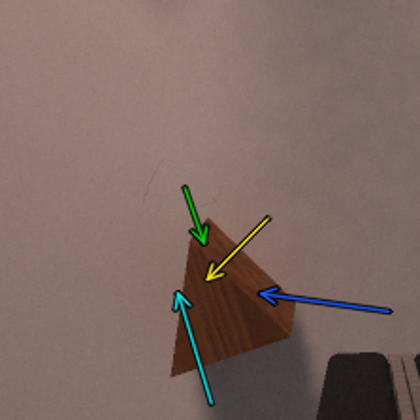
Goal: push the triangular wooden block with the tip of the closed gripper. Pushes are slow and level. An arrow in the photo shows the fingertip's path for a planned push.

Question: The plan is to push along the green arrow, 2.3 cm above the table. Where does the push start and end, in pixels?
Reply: From (184, 187) to (204, 242)

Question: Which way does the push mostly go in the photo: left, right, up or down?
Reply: down

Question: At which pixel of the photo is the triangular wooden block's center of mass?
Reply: (224, 301)

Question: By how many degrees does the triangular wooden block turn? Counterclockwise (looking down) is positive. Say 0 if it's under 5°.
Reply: 0
